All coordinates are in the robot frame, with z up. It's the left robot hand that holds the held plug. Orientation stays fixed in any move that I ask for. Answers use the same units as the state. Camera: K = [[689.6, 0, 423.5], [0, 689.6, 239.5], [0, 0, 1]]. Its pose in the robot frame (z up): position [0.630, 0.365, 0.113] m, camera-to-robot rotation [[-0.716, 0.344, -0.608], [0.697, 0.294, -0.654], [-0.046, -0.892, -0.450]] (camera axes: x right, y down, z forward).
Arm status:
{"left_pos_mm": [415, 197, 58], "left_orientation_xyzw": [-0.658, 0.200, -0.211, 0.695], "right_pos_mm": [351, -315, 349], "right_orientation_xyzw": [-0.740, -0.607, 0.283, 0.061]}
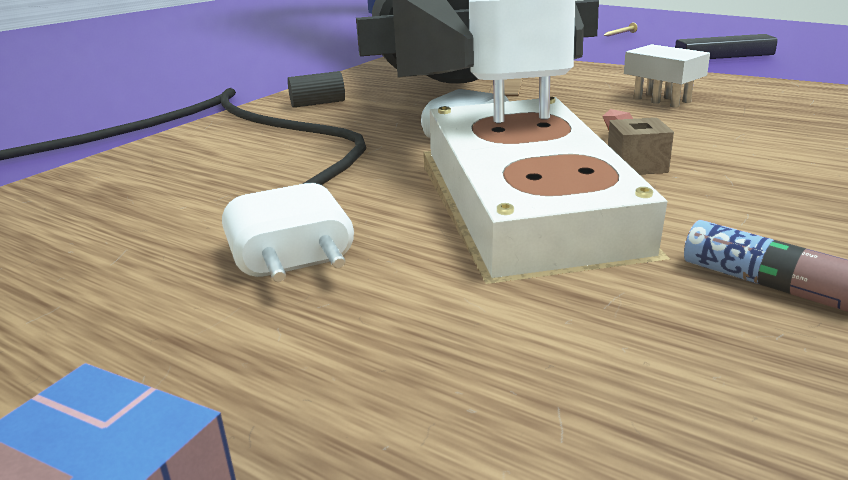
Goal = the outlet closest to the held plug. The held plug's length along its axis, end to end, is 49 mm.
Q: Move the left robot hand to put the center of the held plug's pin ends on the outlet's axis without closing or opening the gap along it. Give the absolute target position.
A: [417, 198, 58]

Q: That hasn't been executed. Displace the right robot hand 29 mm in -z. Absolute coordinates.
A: [351, -315, 320]
